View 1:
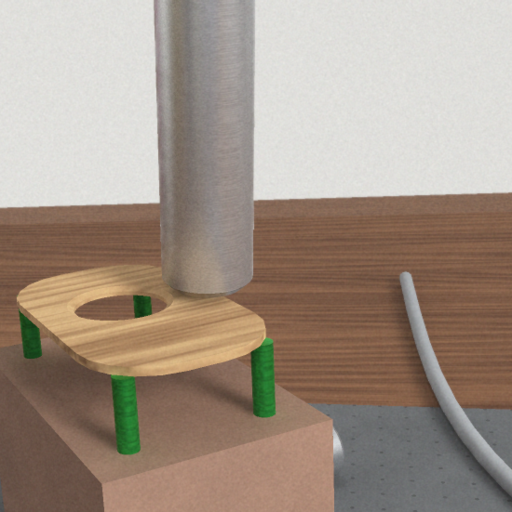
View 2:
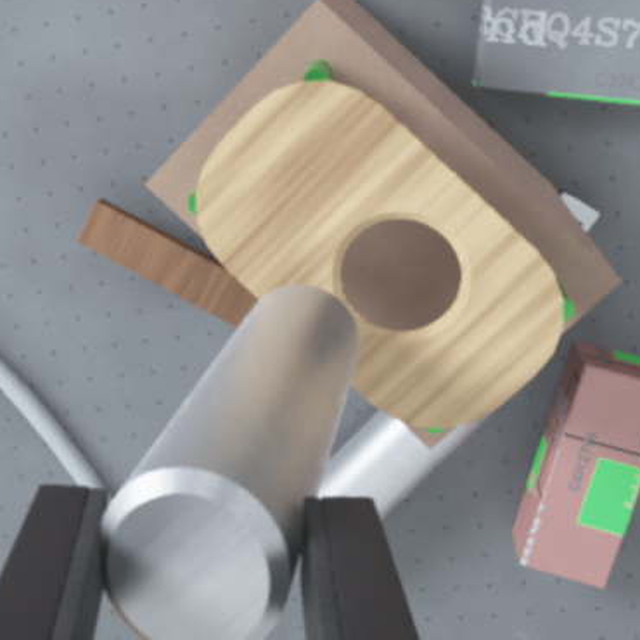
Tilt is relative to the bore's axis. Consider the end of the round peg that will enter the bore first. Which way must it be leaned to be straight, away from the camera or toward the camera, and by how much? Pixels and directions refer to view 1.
Toward the camera, 6°
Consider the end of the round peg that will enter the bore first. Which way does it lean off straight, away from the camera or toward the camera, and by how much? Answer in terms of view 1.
Away from the camera, 6°
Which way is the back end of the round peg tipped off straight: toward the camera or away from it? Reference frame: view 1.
The back end is tipped toward the camera.
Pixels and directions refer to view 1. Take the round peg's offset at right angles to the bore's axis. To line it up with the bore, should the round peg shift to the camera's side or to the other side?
the camera's side
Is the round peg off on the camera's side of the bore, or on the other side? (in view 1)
the other side
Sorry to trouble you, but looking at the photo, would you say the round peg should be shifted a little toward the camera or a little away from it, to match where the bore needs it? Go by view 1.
toward
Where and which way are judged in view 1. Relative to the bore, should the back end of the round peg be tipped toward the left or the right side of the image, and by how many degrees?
Toward the left side, 2 degrees
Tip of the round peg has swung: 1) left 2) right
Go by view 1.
1
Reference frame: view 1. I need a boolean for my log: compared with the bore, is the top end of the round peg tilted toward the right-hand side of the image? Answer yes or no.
yes
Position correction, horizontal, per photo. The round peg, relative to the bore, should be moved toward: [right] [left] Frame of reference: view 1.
Left
